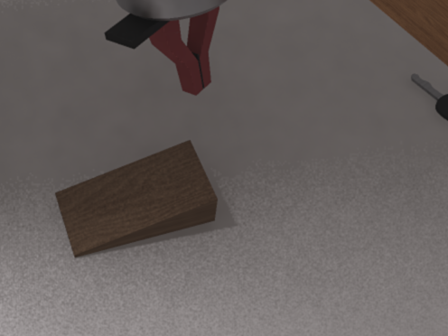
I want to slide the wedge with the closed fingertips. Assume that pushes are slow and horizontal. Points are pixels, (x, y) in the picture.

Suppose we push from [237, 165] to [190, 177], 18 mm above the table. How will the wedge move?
It slides along with almost no turn.
